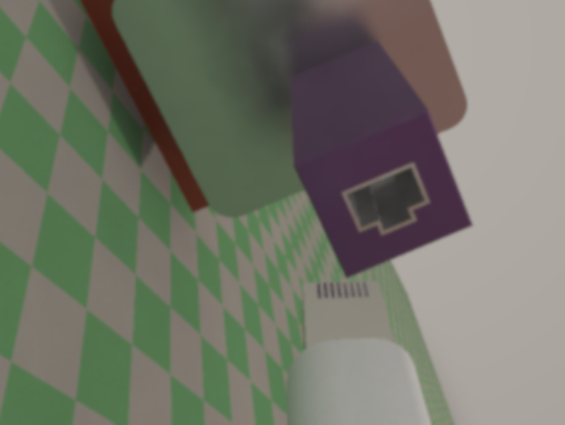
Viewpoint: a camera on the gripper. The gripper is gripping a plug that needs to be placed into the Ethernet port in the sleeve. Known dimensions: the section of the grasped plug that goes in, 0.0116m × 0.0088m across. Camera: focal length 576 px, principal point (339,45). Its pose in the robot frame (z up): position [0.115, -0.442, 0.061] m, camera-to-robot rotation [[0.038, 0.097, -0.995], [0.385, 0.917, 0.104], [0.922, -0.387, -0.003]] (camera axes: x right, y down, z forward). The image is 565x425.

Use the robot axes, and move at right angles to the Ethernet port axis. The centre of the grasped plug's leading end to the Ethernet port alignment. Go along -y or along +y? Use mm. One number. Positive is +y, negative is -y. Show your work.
Move right ≈ 11.1 mm, along [-0.02, 0.17, 0.99]
Move farther from the camera ≈ -8.4 mm, along [-0.14, 0.98, -0.17]
y: 11.1 × 0.17 + -8.4 × 0.98 = -6.3 mm
Final answer: -6.3

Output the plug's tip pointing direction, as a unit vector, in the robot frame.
[-0.99, -0.14, 0.00]

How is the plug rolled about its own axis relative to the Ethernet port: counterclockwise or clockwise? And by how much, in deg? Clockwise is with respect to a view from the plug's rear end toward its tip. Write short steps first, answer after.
Across its tip, its midline runs from (302,301) to (377,298)
Matched to the Ethernet port, that would run from (305,314) to (375,285)
So it's rolled about 24° clockwise
Final answer: Clockwise, 24°

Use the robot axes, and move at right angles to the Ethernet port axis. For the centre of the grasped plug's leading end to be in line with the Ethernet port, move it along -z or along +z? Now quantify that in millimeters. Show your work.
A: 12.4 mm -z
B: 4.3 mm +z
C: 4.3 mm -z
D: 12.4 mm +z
Move right ≈ 11.1 mm, along [-0.02, 0.17, 0.99]
Move farther from the camera ≈ -8.4 mm, along [-0.14, 0.98, -0.17]
z: 11.1 × 0.99 + -8.4 × -0.17 = 12.4 mm
Final answer: D

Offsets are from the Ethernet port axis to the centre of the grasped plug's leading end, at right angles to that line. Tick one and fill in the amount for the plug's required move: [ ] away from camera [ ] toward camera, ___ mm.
Toward camera, 8.4 mm

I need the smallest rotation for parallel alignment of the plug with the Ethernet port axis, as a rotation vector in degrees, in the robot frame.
[0, 0, 0]

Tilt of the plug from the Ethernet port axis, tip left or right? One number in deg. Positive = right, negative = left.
0

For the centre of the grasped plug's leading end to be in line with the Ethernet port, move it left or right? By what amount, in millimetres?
Right, 11.1 mm

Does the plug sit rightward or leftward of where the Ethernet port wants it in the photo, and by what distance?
Leftward, 11.1 mm
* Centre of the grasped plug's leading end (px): (340,299)
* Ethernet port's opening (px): (386,197)
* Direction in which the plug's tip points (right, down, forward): [-0.09, -0.22, 0.97]
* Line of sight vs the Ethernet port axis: 29°

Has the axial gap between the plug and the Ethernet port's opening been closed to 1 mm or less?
No
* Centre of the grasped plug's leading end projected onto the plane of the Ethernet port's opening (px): (334,255)
